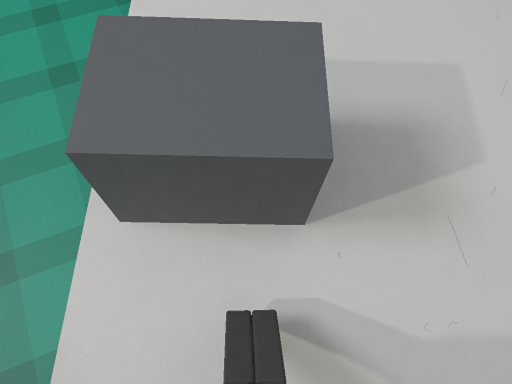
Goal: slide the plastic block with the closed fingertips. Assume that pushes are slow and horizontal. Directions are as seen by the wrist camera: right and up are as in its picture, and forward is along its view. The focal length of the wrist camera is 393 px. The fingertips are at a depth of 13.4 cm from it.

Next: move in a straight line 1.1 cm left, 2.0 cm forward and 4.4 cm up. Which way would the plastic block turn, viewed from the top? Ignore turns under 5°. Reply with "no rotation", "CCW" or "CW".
no rotation
